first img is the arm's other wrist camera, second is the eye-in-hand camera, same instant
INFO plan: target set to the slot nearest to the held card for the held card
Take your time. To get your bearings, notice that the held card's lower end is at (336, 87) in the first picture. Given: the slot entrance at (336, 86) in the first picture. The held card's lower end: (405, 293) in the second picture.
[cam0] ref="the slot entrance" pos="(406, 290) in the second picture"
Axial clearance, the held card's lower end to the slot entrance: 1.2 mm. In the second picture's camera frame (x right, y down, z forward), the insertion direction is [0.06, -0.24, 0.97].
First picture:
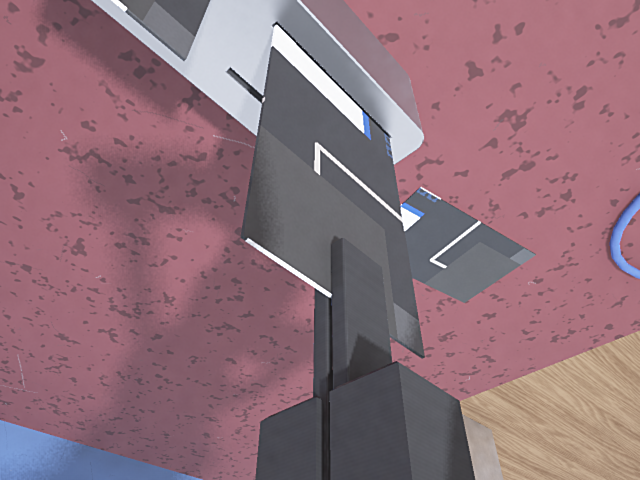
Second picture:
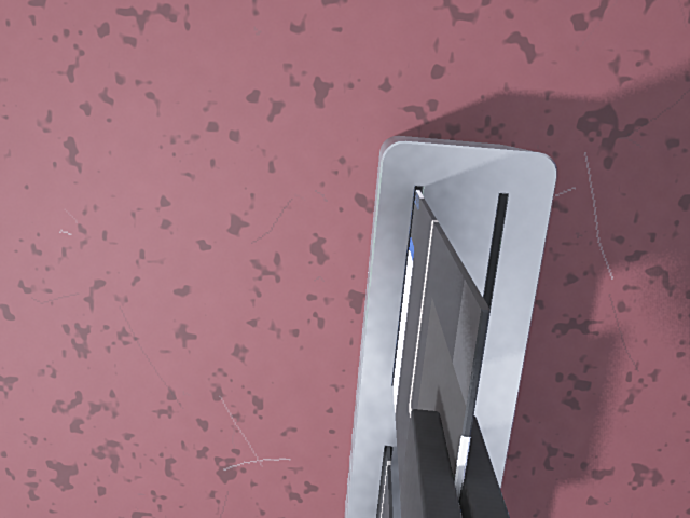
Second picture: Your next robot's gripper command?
It's lined up and straight, so guide it straight in.
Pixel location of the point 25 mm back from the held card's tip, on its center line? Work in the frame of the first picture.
(338, 131)
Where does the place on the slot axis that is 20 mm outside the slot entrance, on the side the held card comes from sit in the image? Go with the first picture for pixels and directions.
(337, 121)
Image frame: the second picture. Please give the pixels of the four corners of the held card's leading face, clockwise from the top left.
(415, 195), (418, 195), (397, 382), (393, 382)
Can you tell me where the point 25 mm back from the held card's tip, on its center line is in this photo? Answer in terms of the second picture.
(411, 329)
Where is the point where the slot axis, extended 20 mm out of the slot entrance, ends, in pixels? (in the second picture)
(411, 318)
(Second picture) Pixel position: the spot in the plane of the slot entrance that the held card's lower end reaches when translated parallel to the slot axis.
(405, 291)
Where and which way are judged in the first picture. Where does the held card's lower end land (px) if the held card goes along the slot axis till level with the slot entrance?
(336, 85)
